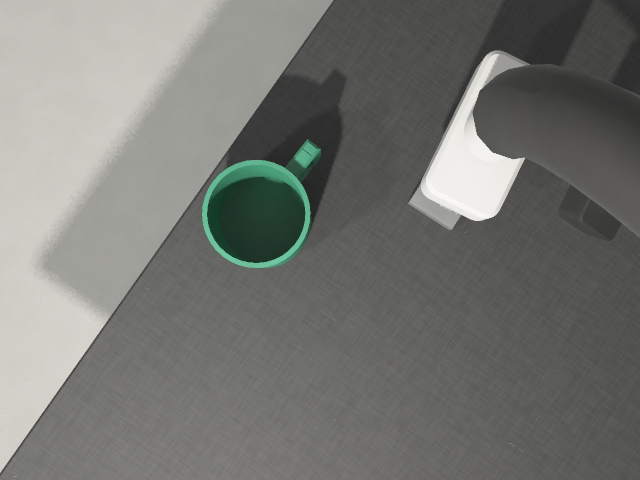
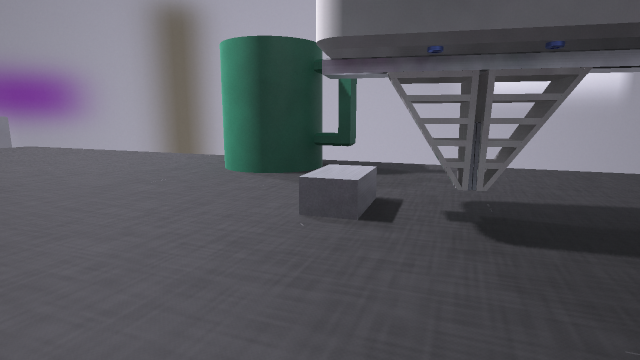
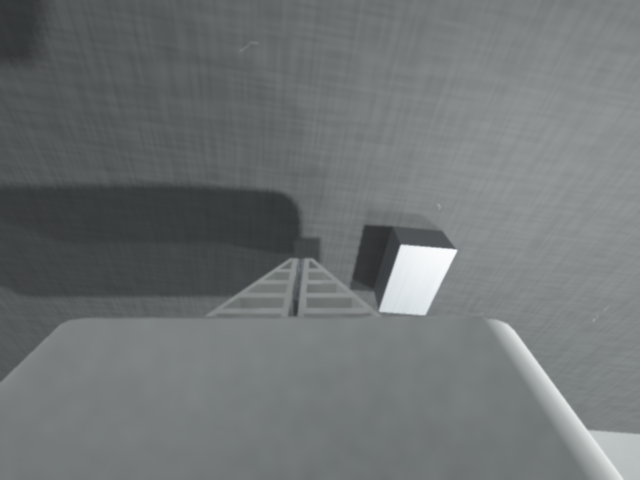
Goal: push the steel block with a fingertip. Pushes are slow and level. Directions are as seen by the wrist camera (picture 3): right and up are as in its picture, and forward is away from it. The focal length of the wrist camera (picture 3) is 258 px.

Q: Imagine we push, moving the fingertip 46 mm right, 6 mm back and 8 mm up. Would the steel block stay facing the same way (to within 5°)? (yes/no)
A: no

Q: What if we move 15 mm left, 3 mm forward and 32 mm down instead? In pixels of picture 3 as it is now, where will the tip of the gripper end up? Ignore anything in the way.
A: (270, 335)

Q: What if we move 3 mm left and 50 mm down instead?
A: (295, 379)

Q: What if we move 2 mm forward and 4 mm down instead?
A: (302, 277)
